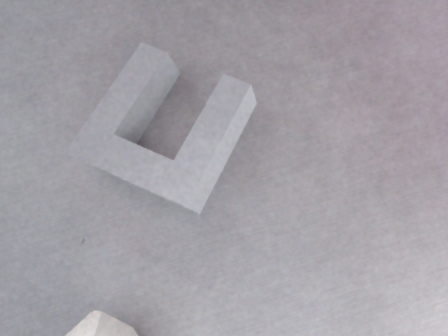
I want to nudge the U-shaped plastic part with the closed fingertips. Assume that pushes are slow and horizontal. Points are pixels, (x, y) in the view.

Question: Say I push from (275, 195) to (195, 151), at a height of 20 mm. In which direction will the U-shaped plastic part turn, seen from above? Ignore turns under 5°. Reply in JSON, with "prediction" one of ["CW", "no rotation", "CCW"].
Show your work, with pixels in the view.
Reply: In the view, it goes mostly left.
The center of mass is at (164, 133).
The push's line passes through the center of mass.
Pushing left, through the center of mass, slides it with almost no turn.
Answer: {"prediction": "no rotation"}
